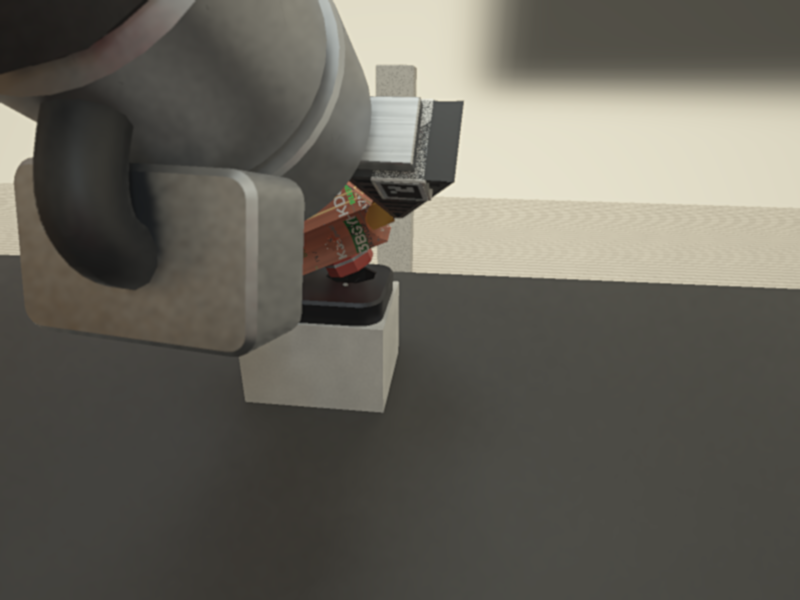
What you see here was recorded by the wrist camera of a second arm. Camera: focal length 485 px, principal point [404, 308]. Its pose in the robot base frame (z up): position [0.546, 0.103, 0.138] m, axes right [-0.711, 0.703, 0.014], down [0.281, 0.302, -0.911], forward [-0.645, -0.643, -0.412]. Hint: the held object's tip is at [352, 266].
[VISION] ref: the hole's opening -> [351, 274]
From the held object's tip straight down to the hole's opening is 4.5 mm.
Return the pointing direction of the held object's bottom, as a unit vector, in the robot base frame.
[-0.28, 0.28, -0.92]

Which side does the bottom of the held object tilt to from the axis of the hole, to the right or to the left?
right

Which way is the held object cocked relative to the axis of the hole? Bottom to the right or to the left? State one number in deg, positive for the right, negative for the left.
23

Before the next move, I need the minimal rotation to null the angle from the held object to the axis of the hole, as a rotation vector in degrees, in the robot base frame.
[-16, -17, 0]

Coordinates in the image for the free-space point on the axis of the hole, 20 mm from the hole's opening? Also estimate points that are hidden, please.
[350, 235]

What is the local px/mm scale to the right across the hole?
2.0

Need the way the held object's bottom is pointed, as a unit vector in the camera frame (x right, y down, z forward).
[0.38, 0.84, 0.38]

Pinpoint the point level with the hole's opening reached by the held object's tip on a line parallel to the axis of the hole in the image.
[352, 274]

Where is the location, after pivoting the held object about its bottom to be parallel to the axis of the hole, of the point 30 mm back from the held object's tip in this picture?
[350, 205]

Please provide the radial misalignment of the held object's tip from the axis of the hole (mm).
1 mm
